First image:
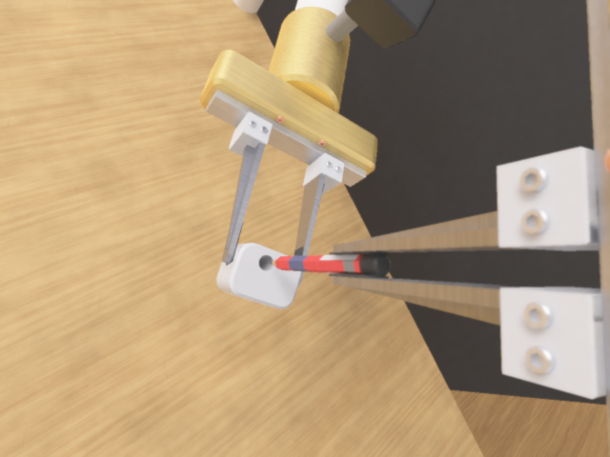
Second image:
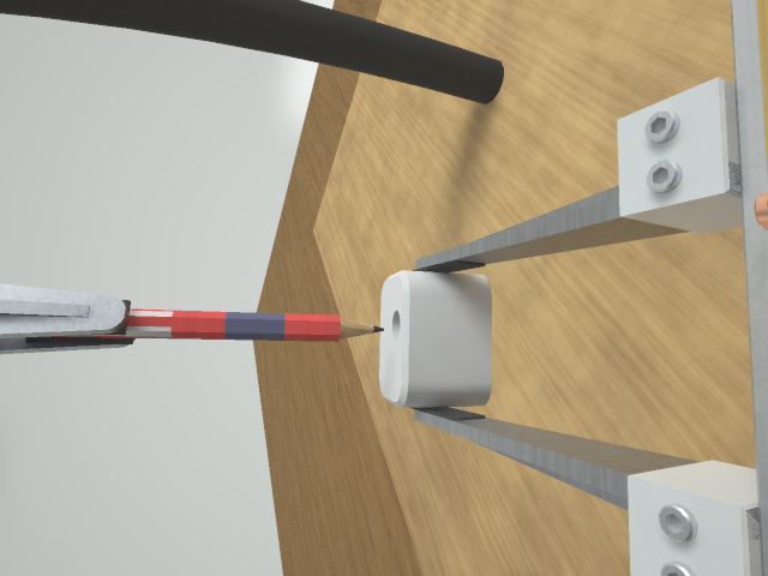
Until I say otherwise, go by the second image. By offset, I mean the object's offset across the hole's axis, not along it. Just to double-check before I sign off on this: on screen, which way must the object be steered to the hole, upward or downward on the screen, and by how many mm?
Upward, 1.4 mm

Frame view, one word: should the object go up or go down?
up

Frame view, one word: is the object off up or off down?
down
